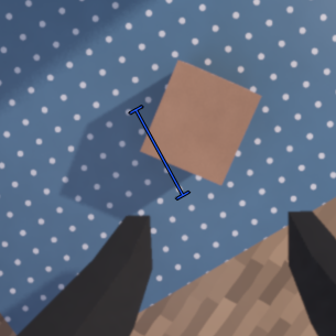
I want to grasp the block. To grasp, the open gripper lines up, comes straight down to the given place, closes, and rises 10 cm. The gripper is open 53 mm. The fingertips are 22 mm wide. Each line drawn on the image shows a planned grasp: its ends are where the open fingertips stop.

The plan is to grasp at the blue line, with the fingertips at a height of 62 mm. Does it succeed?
No
